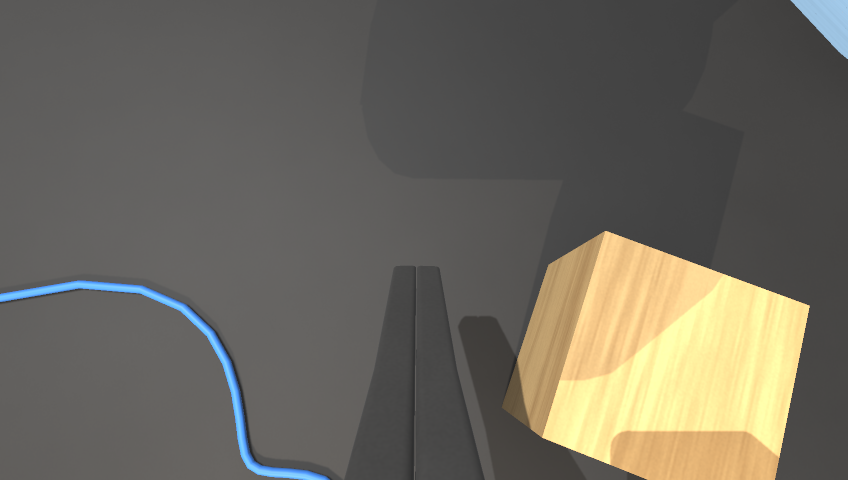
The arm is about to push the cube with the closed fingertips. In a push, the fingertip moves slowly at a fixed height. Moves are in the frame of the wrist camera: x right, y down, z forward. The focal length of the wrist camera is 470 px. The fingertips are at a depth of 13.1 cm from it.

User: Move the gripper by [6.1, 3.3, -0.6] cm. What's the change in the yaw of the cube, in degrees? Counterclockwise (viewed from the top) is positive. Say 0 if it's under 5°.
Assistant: 31
